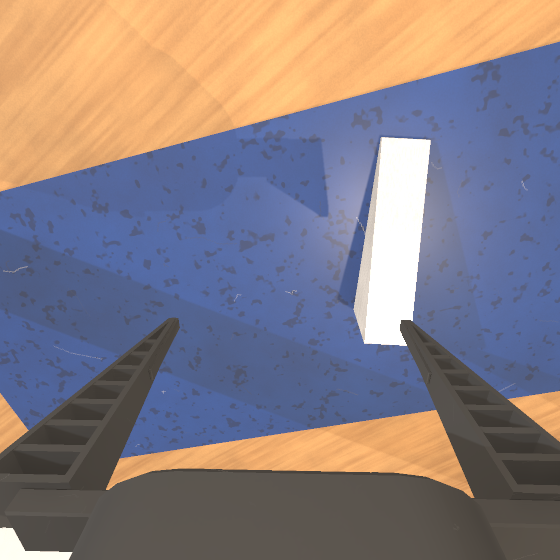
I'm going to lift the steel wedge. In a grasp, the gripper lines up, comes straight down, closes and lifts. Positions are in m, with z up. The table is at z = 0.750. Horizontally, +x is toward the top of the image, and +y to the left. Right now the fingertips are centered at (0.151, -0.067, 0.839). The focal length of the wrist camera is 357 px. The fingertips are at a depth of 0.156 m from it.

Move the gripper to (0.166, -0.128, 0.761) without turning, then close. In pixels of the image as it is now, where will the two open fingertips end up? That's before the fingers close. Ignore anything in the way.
(310, 234) and (468, 235)

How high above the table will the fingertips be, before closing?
0.011 m

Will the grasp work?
Yes

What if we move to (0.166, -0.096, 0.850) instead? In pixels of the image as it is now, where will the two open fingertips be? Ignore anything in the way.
(240, 305) and (489, 308)
